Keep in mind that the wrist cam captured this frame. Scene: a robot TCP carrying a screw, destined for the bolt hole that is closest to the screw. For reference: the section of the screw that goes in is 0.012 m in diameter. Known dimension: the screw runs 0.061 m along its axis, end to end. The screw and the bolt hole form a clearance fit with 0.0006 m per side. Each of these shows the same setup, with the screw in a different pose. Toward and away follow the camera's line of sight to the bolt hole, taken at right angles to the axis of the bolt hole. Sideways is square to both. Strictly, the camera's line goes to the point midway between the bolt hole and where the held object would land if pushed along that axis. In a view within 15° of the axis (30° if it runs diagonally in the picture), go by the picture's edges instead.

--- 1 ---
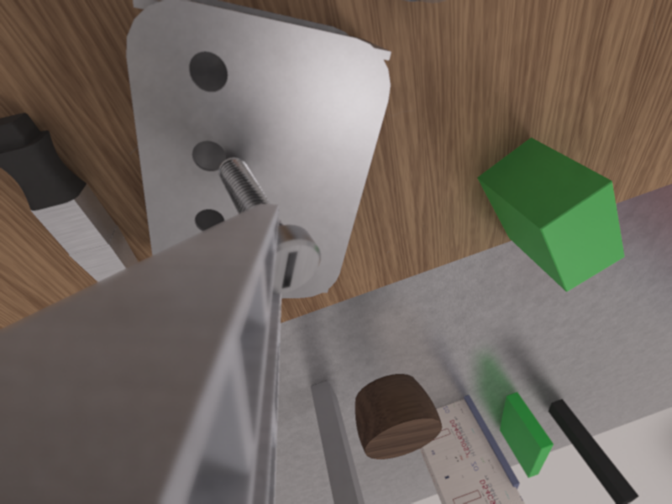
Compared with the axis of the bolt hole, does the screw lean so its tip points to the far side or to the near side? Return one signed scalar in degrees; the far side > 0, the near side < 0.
-4

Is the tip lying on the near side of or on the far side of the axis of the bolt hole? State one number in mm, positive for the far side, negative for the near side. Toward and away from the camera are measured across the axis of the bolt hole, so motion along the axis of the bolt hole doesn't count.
2.8
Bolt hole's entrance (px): (209, 156)
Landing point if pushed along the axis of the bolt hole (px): (232, 165)

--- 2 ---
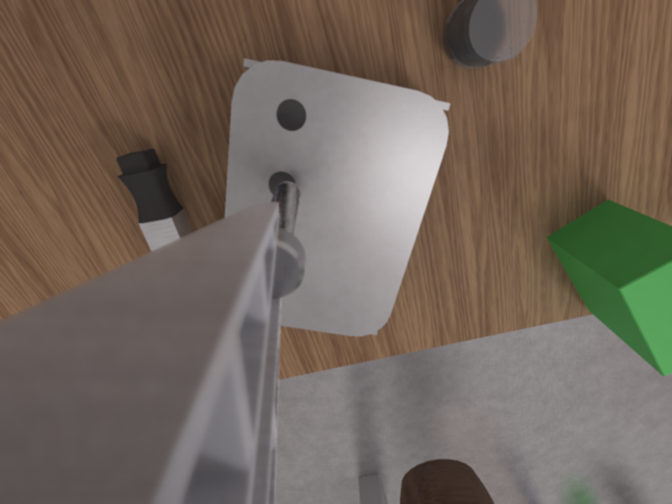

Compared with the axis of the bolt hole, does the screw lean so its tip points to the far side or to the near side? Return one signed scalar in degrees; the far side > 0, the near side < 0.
-5
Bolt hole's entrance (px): (282, 185)
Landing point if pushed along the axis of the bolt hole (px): (290, 186)

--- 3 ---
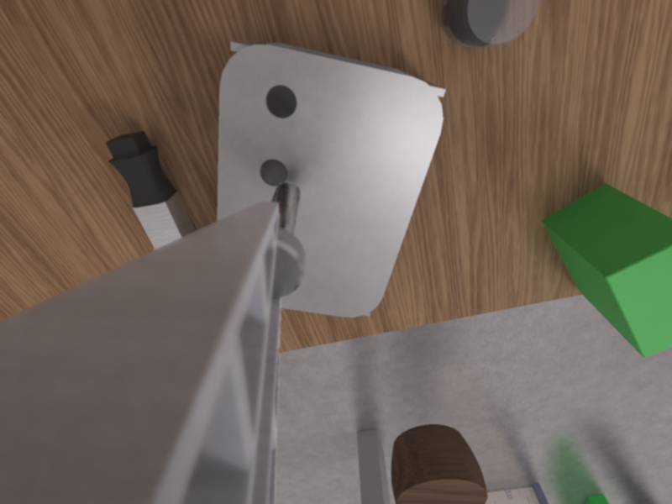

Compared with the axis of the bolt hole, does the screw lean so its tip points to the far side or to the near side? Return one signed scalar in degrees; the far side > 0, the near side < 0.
0

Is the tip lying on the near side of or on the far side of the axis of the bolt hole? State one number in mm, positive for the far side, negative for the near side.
1.8
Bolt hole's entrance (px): (273, 172)
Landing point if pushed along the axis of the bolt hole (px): (291, 183)

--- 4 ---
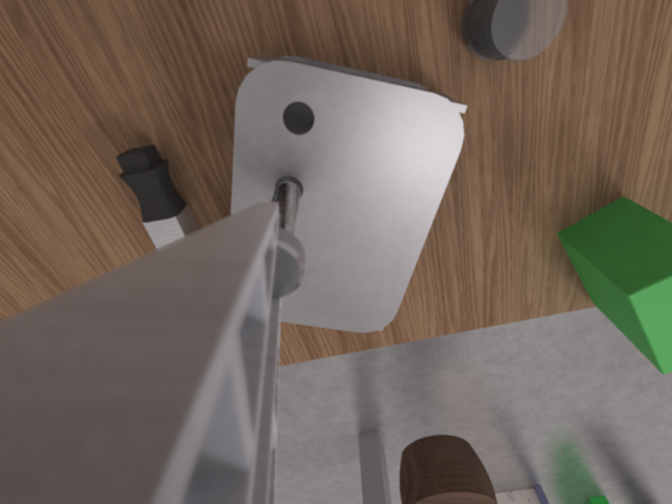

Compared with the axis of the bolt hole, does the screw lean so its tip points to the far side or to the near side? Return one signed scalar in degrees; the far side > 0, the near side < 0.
0

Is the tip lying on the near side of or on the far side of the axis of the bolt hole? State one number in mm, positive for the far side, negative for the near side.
0.0
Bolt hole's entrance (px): (289, 189)
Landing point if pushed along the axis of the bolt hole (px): (289, 189)

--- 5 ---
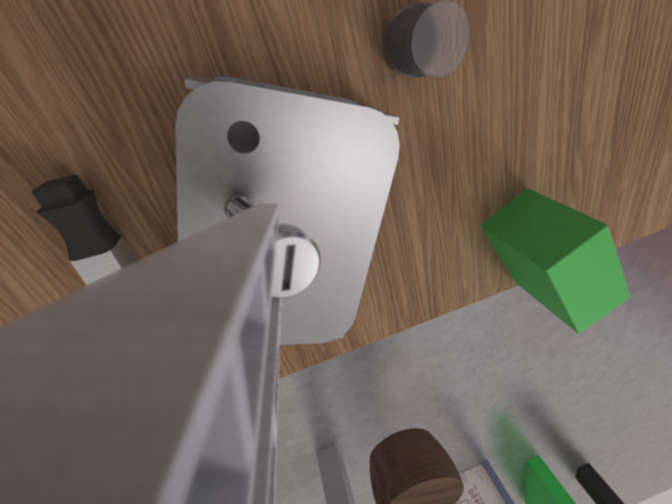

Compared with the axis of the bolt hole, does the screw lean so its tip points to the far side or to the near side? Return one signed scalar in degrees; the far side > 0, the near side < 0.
4

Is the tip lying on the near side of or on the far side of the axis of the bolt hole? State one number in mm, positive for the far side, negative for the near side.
-1.6
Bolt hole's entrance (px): (239, 208)
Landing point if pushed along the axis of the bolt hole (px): (239, 205)

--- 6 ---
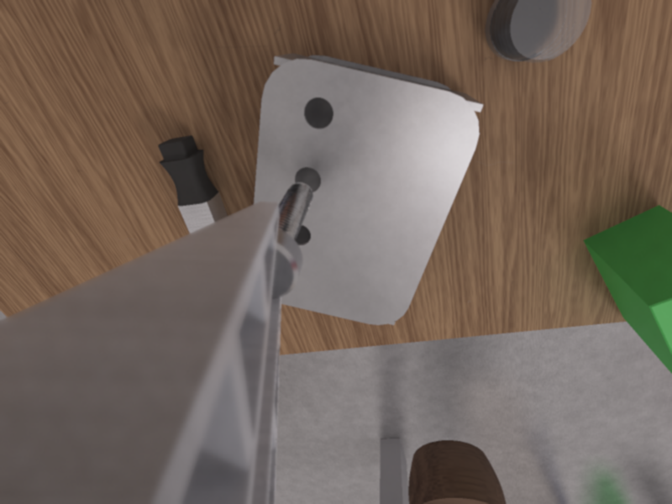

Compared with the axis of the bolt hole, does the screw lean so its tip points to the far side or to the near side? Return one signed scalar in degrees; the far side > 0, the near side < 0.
0

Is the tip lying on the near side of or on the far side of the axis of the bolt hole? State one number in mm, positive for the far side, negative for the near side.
0.3
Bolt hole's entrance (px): (307, 180)
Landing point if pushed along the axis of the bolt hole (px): (307, 180)

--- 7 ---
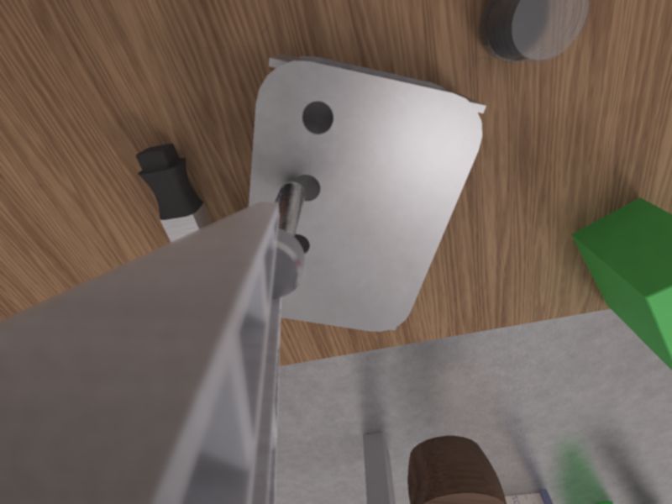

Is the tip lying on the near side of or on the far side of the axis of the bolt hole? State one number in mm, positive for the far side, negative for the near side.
1.6
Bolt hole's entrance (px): (306, 188)
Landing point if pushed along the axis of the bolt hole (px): (294, 188)

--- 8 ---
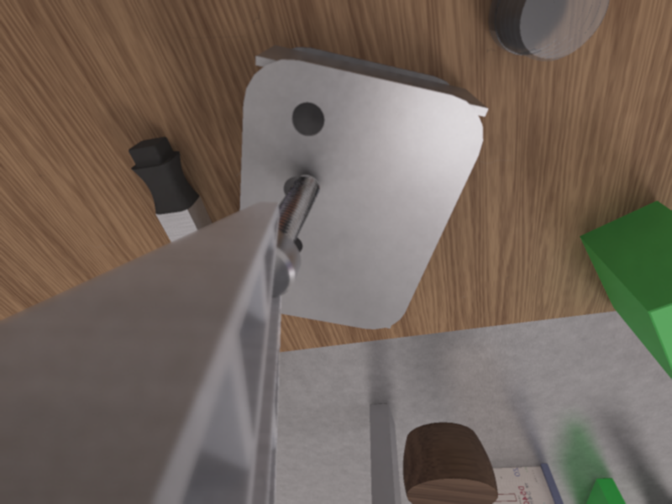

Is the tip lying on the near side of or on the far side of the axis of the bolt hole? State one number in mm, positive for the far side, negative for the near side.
-4.1
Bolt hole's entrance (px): (297, 190)
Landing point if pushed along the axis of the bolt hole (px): (307, 184)
